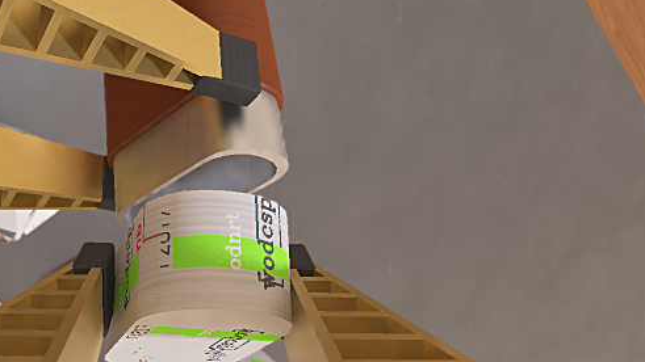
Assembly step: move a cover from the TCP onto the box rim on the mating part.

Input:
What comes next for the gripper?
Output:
Tilt the cover's rear end 6° to the right, pivoting on its leading end. Roll it 25° clockwise, as seen from its rear end. Move the cover 3 mm to the right and 23 mm further from the camera. Then guide it straight on.
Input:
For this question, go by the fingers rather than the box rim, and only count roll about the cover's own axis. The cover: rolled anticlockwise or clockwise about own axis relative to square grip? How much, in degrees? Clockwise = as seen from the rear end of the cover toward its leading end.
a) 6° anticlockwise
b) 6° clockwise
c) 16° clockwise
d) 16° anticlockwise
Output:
c
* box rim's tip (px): (197, 195)
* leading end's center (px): (190, 243)
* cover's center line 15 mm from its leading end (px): (189, 307)
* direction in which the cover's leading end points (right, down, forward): [0.01, -0.89, 0.45]
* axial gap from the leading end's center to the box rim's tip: 23 mm
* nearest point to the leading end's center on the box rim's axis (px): (206, 273)
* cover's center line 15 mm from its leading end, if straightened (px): (196, 306)
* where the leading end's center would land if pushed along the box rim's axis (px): (181, 157)
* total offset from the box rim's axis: 23 mm
